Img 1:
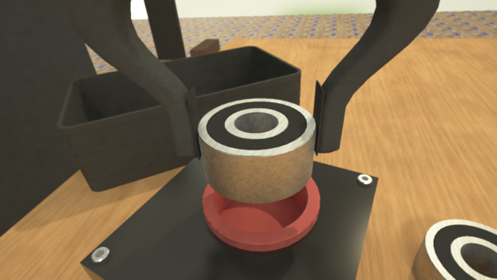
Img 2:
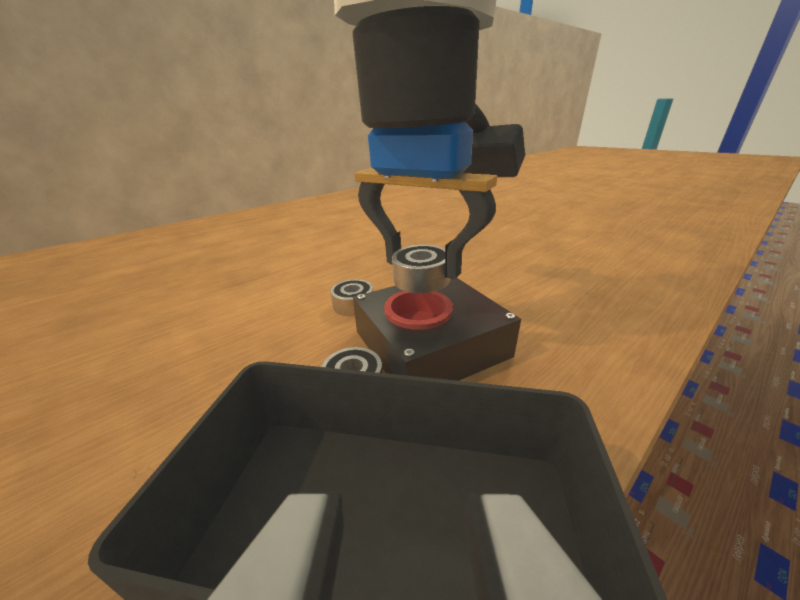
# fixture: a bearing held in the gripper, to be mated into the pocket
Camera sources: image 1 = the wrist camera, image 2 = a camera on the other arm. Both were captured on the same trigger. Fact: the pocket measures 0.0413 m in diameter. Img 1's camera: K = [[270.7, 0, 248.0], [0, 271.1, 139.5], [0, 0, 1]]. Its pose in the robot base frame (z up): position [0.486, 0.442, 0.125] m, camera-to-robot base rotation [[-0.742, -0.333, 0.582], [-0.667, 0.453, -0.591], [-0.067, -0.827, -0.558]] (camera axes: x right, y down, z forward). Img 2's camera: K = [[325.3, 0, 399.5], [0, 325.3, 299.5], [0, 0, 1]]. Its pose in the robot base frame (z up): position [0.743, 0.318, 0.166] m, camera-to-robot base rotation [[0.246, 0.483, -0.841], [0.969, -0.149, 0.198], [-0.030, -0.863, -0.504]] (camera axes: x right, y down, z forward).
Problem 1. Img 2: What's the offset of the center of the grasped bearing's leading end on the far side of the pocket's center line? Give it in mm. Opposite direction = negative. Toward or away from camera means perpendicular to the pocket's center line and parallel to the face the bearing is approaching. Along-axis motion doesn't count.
4

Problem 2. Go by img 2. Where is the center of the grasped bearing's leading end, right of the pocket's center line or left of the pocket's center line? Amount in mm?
2 mm right

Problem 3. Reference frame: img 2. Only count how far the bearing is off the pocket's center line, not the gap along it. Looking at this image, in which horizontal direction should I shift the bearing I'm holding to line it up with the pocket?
To the left.

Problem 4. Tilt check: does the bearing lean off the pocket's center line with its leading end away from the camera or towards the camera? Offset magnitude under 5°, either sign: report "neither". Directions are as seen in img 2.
neither
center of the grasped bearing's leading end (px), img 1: (257, 164)
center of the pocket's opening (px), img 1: (260, 192)
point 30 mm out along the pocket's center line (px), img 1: (256, 135)
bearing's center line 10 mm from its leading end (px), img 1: (257, 142)
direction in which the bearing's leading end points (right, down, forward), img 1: [0.05, 0.85, 0.53]
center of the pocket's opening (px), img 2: (418, 304)
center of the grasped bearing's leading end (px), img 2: (421, 279)
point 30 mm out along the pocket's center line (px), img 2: (418, 268)
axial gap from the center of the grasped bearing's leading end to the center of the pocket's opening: 20 mm
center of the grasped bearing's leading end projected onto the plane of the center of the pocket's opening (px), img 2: (421, 302)
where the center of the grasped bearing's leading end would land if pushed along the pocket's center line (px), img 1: (260, 200)

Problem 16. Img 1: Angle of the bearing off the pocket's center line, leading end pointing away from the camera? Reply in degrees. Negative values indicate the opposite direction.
-1.9

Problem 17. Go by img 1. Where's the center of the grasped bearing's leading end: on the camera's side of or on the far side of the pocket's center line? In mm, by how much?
4 mm to the camera's side

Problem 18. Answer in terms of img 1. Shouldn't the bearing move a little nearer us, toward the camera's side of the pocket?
No
